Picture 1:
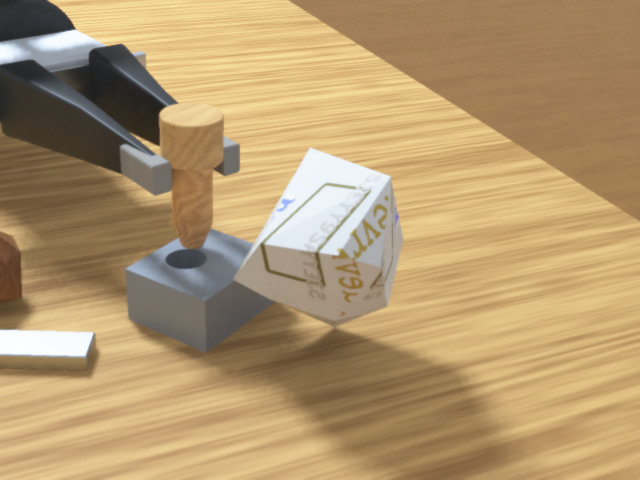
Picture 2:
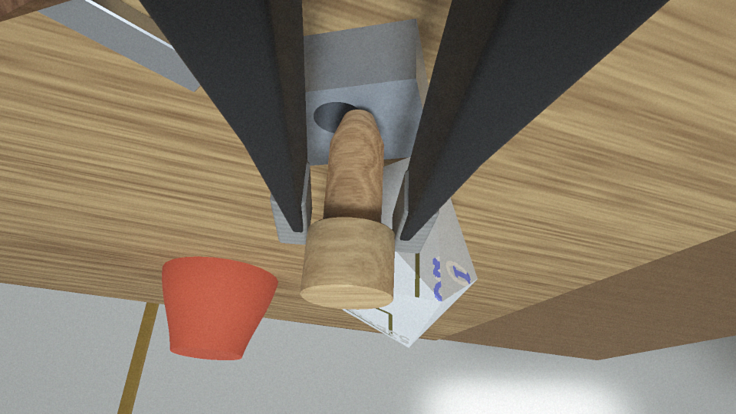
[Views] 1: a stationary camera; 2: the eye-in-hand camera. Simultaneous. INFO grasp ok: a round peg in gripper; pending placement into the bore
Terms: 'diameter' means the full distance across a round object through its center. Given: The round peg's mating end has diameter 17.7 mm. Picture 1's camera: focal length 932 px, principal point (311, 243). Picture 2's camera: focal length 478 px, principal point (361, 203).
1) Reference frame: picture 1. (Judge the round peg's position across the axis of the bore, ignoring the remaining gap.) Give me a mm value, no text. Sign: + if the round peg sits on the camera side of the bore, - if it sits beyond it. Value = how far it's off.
-8.0

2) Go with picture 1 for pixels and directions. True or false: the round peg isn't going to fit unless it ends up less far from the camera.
True

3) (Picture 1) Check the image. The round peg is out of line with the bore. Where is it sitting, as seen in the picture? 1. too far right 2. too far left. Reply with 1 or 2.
1

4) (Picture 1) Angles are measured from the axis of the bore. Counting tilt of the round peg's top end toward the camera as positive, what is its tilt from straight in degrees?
2°
